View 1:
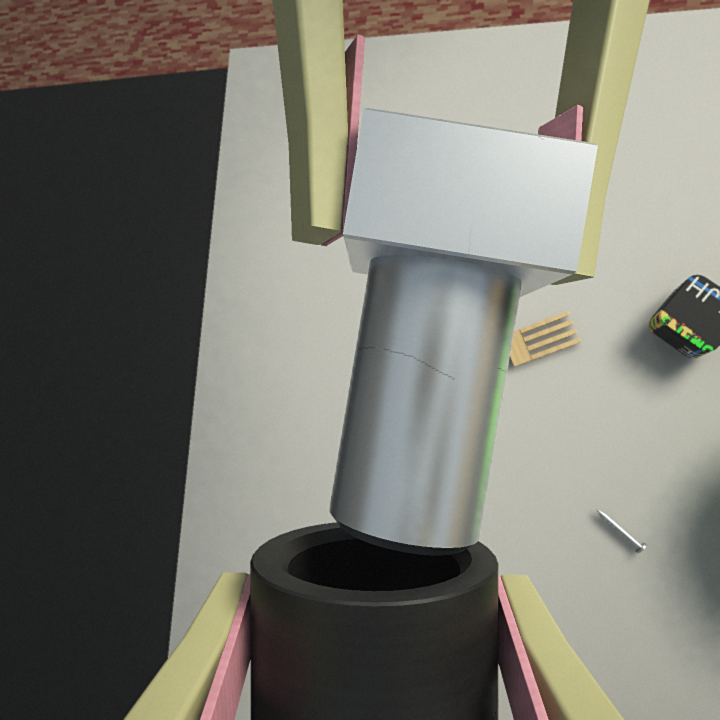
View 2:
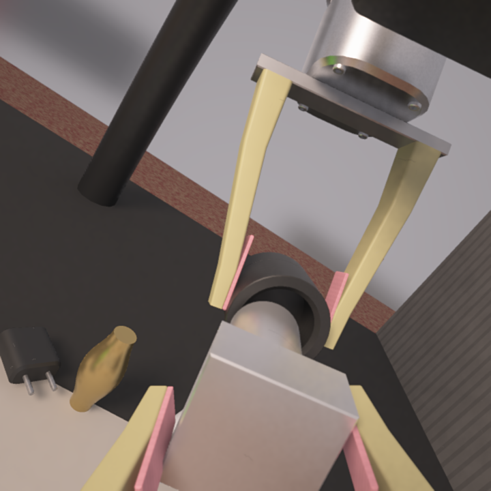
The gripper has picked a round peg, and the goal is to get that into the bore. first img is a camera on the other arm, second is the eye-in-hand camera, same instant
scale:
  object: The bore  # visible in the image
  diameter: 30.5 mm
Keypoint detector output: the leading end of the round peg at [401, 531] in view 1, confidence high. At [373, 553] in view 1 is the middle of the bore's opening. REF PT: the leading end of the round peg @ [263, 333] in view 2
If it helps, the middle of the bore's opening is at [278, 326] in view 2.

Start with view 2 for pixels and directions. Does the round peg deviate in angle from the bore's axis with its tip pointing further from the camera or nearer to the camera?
Further
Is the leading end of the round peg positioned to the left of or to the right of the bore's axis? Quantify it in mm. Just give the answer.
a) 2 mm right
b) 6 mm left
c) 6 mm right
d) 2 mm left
b
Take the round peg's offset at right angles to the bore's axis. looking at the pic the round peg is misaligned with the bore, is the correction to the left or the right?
to the right
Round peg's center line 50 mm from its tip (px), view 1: [446, 264]
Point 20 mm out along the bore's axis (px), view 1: [373, 441]
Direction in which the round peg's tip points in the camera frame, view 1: [-0.16, 0.99, 0.00]
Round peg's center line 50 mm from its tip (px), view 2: [257, 404]
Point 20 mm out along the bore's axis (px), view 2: [286, 350]
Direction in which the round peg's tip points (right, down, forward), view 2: [0.08, -0.19, 0.98]
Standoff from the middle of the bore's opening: 3 mm
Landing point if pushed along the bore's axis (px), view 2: [263, 330]
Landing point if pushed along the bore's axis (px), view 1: [401, 546]
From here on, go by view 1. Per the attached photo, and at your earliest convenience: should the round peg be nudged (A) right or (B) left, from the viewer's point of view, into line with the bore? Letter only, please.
B
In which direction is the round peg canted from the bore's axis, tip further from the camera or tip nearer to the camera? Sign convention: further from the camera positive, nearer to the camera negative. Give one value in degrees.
-1
